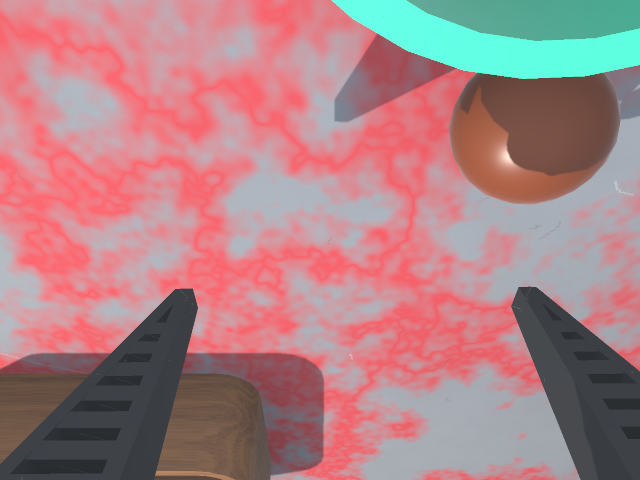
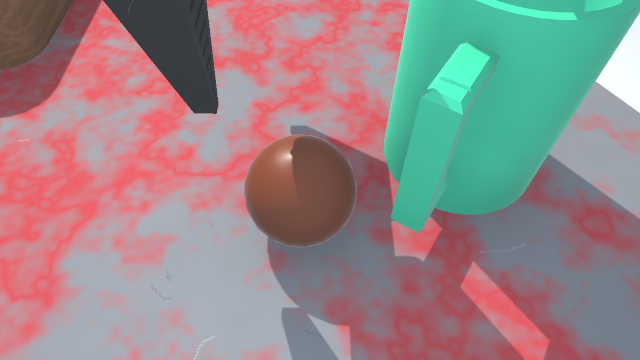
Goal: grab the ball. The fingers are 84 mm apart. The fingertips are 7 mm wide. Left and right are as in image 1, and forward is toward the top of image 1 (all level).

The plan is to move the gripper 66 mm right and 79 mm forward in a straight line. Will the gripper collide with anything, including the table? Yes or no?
Yes
